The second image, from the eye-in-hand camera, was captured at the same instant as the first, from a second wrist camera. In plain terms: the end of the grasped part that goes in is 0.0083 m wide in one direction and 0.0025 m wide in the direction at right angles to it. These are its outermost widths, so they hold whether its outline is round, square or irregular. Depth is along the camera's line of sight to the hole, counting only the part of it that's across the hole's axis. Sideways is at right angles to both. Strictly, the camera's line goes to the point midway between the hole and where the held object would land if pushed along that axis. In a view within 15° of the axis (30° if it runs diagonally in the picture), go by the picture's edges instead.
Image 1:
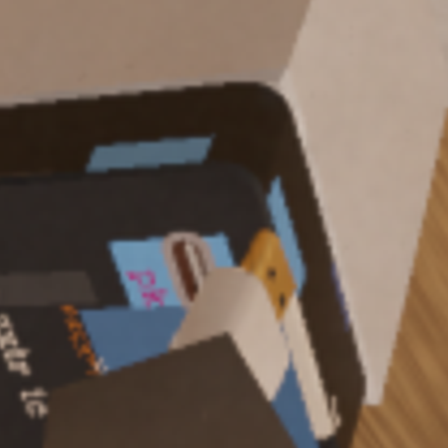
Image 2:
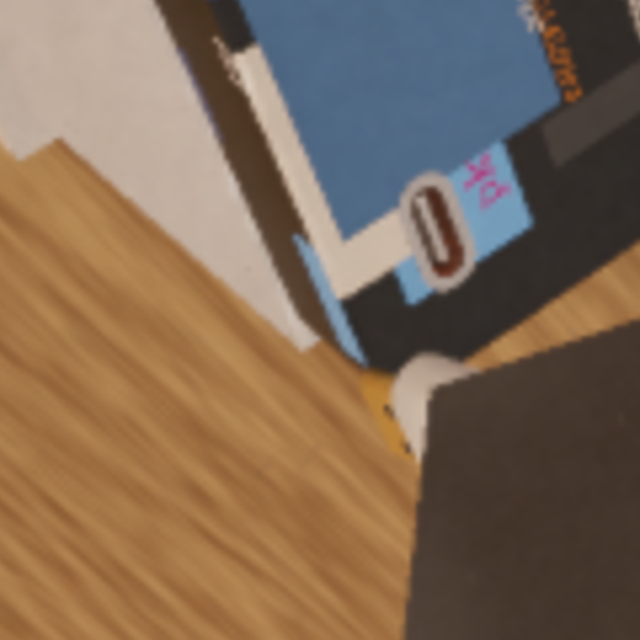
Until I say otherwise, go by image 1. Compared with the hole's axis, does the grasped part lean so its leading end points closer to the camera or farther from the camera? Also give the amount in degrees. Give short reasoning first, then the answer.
Leading end at (277, 260)
10 mm back along its center line: (238, 340)
If it were straight, that would be at (253, 331)
The difference has a component of 15.2 px farther from the camera
At about 7.97 px/mm, that's 15.2 / 7.97 = 1.9 mm
Its rear end leans asin(1.9 / 10) = 11° that way, so its leading end points closer to the camera
Final answer: Closer, 11°
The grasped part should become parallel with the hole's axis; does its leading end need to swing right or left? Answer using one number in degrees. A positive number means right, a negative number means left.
-6
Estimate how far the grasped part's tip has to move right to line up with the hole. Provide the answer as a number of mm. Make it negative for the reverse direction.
-7.2
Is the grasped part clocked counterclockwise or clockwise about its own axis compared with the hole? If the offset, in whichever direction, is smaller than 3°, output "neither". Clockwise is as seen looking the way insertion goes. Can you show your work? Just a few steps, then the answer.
Across its leading end, its midline runs from (265, 259) to (289, 261)
Matched to the hole, that would run from (265, 259) to (289, 261)
So it's rolled about 0°
Final answer: neither
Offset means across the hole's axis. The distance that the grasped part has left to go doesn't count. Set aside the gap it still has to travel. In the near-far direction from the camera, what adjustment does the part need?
Move it farther from the camera.
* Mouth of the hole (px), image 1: (194, 274)
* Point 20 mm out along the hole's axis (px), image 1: (140, 411)
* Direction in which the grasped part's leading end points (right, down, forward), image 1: [0.49, -0.67, 0.55]
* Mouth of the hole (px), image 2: (437, 232)
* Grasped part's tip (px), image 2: (385, 410)
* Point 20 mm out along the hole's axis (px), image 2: (577, 330)
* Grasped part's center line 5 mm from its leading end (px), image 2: (423, 426)
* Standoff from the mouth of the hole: 7.0 mm
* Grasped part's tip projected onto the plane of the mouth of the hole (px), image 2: (342, 374)
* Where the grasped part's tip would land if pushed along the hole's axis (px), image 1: (291, 214)
